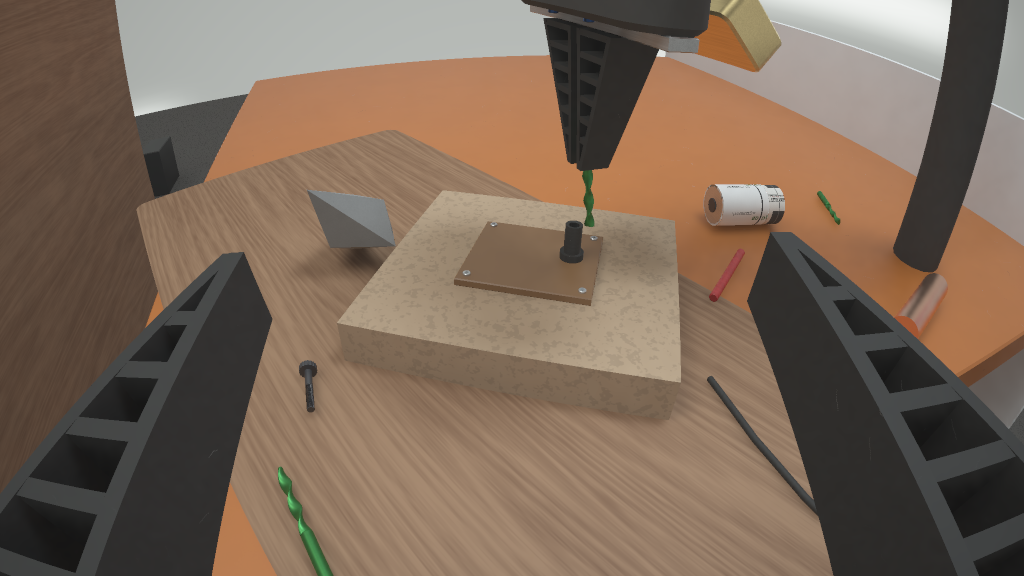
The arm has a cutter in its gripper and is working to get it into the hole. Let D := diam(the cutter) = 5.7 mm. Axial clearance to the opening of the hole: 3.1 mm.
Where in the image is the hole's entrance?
(574, 224)

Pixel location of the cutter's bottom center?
(589, 225)

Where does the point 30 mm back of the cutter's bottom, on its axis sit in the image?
(587, 175)

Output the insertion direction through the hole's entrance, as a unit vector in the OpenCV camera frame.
[-0.03, 0.82, 0.57]

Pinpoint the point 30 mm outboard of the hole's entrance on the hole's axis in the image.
(578, 174)

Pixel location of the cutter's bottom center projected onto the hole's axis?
(574, 219)

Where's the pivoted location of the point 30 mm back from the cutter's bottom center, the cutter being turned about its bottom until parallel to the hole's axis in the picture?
(594, 174)

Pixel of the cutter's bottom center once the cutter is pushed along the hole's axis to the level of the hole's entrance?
(588, 230)

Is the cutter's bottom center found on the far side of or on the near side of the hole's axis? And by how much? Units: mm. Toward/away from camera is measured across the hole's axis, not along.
Near side, 6 mm

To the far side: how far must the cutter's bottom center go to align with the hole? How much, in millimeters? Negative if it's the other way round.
6

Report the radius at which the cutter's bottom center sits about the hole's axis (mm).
10 mm
